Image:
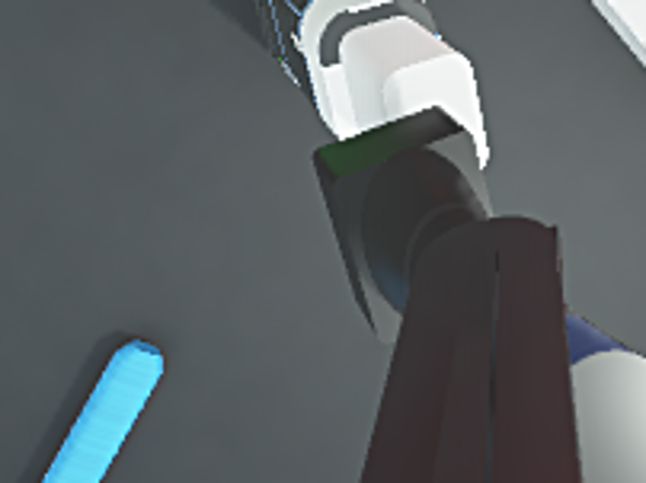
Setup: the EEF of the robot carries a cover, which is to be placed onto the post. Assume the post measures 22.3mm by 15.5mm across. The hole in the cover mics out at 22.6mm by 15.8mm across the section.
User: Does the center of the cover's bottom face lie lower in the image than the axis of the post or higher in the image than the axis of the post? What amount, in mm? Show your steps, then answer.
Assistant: Leading end at [399, 206], post at [436, 124]
Gap along the axis ≈ 8.0 mm
Pushed straight on, it lands at [384, 187]
Its miss has a component of 55.7 px down in the image
Scale that way ≈ 5.69 px/mm
Offset = 55.7 / 5.69 = 9.8 mm
Answer: Lower, 9.8 mm
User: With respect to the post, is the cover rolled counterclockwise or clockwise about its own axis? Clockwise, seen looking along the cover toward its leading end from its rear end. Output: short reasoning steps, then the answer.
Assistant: Across its leading end, its midline runs from [334, 231] to [462, 181]
Matched to the post, that would run from [333, 228] to [462, 184]
So it's rolled about 3° counterclockwise
Answer: Counterclockwise
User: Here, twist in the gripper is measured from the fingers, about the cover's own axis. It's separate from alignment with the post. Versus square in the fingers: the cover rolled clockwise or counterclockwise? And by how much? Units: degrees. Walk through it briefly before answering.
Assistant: Across its leading end, its midline runs from [334, 231] to [462, 181]
Square in the fingers, that would run from [334, 231] to [462, 181]
So it's rolled about 0°
Answer: 0 degrees
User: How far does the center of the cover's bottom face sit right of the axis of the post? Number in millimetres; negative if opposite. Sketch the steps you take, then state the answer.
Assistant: Leading end at [399, 206], post at [436, 124]
Gap along the axis ≈ 8.0 mm
Pushed straight on, it lands at [384, 187]
Its miss has a component of 53.4 px left
Scale that way ≈ 5.85 px/mm
Offset = 53.4 / 5.85 = 9.1 mm
Answer: -9.1
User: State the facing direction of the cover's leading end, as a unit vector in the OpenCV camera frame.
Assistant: [-0.35, -0.29, 0.89]
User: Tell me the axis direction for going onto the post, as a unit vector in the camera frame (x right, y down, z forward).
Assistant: [-0.35, -0.29, 0.89]
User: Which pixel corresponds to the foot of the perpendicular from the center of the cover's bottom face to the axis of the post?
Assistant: [453, 140]
